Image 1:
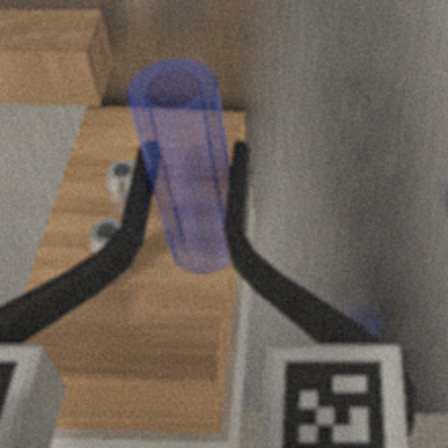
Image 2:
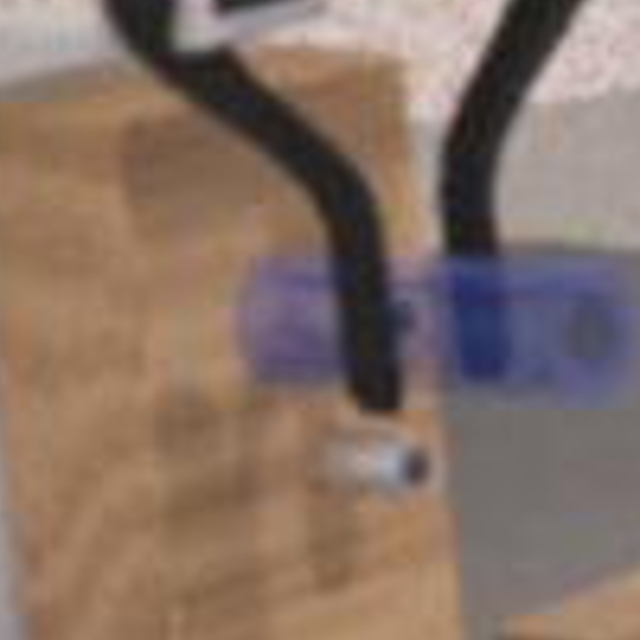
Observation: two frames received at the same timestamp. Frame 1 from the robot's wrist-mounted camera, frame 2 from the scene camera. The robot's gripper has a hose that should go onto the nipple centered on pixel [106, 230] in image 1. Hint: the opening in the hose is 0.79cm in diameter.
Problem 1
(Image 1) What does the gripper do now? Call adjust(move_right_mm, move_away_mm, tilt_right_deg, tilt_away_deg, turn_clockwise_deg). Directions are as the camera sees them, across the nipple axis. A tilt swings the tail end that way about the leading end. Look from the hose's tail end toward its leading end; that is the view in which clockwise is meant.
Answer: adjust(-17.2, 9.7, 4, 2, 0)

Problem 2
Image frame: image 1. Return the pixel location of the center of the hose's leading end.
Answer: (205,244)

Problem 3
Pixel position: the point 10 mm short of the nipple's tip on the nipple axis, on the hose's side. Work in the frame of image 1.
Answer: (98,195)

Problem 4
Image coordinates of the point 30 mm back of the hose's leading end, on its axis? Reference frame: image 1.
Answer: (182,133)

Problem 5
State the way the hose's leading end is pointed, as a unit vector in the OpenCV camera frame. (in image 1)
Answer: [0.00, 0.68, 0.74]

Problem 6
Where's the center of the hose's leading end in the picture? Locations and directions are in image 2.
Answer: (275,319)

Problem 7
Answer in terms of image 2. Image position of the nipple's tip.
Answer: (402,318)

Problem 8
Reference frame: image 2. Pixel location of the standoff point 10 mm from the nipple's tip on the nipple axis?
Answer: (475,328)

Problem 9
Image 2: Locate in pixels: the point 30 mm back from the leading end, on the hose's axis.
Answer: (514,329)

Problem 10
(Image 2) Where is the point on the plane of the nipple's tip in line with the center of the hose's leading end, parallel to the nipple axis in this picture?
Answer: (256,317)

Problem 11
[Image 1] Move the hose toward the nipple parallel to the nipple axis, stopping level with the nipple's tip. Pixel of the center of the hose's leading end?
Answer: (206,253)

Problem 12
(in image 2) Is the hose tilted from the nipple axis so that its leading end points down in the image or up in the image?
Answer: Down

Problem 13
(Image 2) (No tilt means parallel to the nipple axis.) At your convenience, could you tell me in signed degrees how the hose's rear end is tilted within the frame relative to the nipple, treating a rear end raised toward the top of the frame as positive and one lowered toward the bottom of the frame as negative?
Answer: +4°
